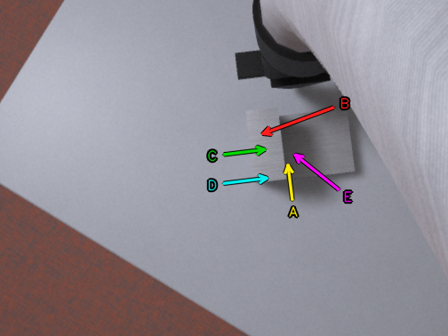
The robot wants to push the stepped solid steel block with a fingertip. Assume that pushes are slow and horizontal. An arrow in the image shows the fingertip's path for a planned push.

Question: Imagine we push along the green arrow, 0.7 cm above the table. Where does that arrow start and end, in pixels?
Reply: From [224, 154] to [264, 149]

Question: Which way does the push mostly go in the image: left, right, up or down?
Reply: right

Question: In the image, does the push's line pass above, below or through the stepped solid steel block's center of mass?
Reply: Through it

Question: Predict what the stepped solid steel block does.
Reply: It slides along with almost no turn.
